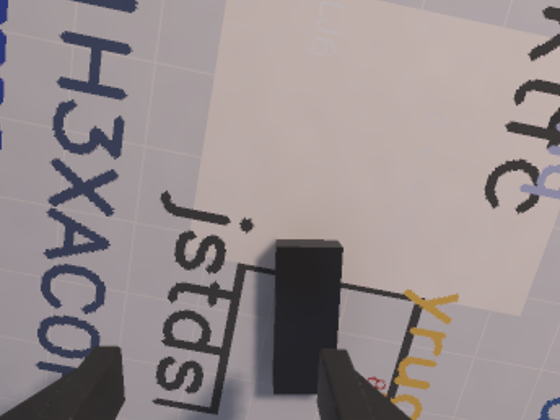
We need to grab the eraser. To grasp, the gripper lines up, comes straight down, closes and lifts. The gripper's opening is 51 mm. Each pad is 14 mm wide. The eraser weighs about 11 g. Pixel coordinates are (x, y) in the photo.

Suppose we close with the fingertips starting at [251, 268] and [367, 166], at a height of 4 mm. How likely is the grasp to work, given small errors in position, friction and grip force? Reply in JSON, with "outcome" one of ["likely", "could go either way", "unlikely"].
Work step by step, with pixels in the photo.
Way in: clear.
The fingers overlap it by 8 mm from their tips.
They meet a corner or a slope.
That's too steep for friction to hold.
Answer: {"outcome": "unlikely"}
